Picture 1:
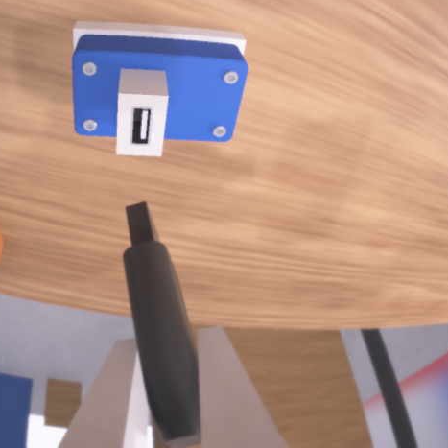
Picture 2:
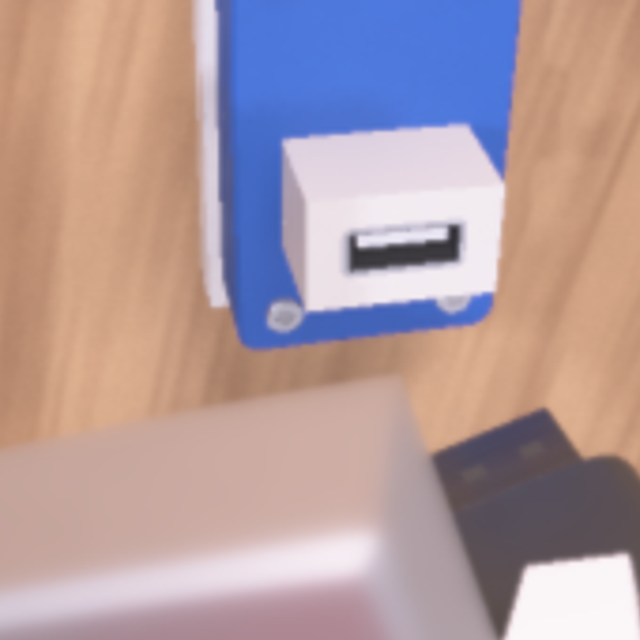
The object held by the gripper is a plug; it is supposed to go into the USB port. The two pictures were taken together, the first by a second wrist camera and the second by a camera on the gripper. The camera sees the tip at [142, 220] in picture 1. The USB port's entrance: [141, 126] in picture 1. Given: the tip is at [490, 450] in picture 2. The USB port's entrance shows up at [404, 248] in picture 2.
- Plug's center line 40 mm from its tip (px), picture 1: [182, 407]
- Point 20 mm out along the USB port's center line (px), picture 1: [141, 173]
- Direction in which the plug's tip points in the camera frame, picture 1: [-0.20, -0.64, 0.74]
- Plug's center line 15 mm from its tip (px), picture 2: [545, 539]
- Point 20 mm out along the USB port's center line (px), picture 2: [452, 349]
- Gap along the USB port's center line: 36 mm
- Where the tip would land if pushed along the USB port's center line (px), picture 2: [395, 249]
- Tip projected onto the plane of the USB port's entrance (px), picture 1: [141, 124]
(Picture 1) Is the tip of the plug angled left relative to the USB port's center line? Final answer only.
Yes
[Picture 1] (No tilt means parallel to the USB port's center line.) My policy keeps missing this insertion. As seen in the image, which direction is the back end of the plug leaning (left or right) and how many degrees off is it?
Right, 8 degrees
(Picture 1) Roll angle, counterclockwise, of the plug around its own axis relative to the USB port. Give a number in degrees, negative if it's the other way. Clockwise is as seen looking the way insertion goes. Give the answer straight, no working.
18
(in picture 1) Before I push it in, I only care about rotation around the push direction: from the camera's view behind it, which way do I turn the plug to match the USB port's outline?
Clockwise
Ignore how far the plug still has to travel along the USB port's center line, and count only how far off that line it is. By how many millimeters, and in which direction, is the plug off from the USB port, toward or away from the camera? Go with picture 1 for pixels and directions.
1 mm toward the camera
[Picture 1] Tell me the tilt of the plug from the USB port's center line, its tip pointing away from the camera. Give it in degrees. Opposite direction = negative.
-1
